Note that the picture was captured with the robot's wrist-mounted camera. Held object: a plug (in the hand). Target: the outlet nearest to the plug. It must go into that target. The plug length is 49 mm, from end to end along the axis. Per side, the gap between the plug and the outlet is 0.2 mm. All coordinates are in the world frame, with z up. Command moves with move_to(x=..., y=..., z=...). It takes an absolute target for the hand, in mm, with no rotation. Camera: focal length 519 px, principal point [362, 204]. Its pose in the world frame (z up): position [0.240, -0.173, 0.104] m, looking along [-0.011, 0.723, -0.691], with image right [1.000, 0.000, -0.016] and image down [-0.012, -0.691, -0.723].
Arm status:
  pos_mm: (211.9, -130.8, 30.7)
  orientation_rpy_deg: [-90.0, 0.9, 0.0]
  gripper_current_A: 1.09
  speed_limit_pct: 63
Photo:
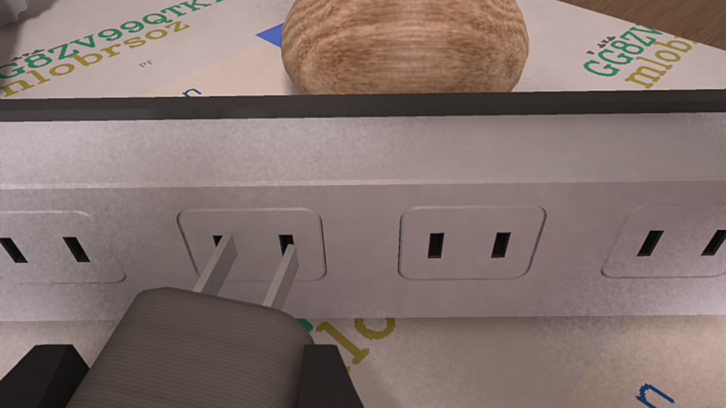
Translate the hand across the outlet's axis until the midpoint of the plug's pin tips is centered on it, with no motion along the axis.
move_to(x=209.9, y=-130.8, z=28.8)
